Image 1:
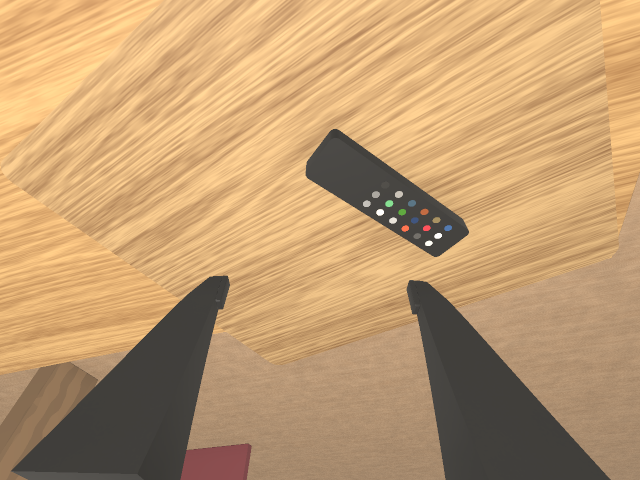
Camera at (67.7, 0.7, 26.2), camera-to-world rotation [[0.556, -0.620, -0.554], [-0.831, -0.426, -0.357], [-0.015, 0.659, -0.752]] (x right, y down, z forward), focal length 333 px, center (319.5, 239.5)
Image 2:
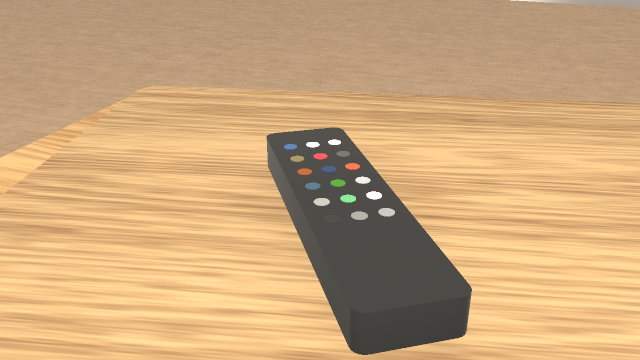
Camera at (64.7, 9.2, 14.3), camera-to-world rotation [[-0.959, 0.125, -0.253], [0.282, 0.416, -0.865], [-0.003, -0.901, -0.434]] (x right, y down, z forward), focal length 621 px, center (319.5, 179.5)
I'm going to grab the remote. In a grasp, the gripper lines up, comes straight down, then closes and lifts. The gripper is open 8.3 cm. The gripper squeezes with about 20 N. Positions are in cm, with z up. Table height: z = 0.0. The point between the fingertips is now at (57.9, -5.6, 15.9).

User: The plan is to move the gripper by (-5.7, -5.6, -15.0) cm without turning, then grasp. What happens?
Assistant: A finger hits the remote on the way in.

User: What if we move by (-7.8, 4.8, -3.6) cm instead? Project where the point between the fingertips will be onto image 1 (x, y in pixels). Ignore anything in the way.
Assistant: (186, 277)

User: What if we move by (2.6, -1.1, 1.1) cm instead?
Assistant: (374, 277)

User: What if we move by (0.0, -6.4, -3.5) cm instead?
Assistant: (406, 278)

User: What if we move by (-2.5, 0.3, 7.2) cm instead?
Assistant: (266, 476)

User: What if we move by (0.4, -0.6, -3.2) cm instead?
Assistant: (333, 236)

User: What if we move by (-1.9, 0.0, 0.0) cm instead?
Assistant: (296, 303)

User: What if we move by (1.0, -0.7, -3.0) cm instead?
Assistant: (341, 234)

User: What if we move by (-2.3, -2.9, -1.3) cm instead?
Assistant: (339, 306)
